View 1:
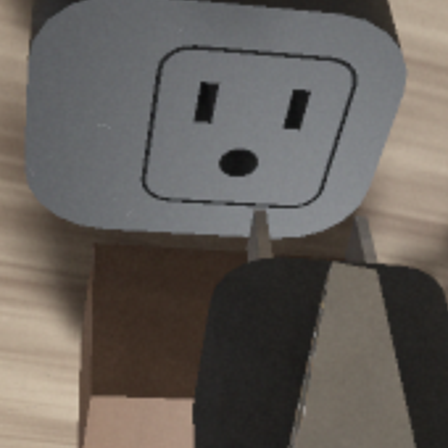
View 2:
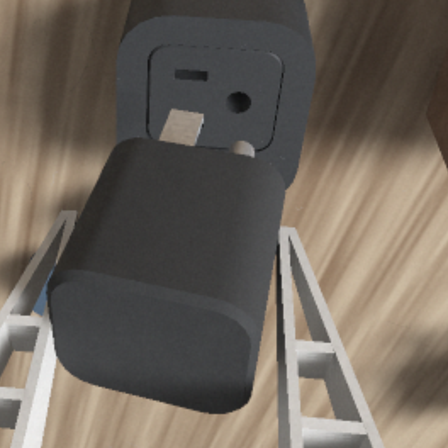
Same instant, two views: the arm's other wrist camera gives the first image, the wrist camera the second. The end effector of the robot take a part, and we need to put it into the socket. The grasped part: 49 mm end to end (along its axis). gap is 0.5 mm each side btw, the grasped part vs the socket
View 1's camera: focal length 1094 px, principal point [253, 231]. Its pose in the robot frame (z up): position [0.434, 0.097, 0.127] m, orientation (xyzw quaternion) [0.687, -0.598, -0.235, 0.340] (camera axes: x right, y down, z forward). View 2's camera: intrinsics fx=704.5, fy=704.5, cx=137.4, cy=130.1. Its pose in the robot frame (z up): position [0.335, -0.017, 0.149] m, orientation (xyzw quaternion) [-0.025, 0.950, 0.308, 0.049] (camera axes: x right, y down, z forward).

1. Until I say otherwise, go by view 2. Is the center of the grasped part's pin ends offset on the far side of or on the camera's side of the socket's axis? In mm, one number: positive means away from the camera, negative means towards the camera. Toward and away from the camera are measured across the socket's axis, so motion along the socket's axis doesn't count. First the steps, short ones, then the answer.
View 2: tip at [212, 143], socket at [212, 100]
View 1: tip at [299, 261], socket at [245, 133]
Let g be the gap along the axis, d the offset away from view 2's camera, and s the offset to the right in view 2
s ≈ 0.4 mm
In view 2 it looks 8.4 mm out along the axis: 0.55 g + 0.84 d = 8.4
In view 1 it looks 17.0 mm out along the axis: 0.69 g - 0.15 d + 0.71 s = 17.0
Solving: g = 23.1 mm, d = -5.1 mm
=> -5.1

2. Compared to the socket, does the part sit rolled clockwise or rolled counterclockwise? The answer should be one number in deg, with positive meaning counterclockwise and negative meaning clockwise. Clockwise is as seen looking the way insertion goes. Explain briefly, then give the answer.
Across its tip, its midline runs from [171, 136] to [254, 150]
Matched to the socket, that would run from [171, 136] to [254, 151]
So it's rolled about 1° counterclockwise
=> +1

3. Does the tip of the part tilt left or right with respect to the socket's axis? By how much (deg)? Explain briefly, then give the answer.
Tip at [212, 143]
30 mm back along its center line: [177, 255]
If it were straight, that would be at [208, 255]
The difference has a component of 30.8 px left
At about 6.21 px/mm, that's 30.8 / 6.21 = 5.0 mm
Its rear end leans asin(5.0 / 30) = 10° that way, so its tip points right
=> right, 10°

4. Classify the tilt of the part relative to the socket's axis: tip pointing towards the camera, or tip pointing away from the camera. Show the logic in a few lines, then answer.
If it were straight, the part would be seen about 37° from end-on
It's seen about 39° from end-on
Its rear end leans 39 - 37 = 2° away from the camera, so its tip points towards the camera
=> towards

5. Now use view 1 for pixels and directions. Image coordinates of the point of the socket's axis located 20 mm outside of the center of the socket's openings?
[257, 240]

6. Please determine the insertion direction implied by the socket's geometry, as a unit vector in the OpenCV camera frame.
[-0.08, -0.75, 0.66]

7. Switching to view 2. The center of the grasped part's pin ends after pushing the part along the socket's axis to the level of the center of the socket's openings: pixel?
[214, 81]

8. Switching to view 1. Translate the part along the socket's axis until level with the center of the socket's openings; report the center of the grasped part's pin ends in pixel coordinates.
[281, 137]

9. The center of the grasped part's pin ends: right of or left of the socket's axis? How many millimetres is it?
right, 4.9 mm
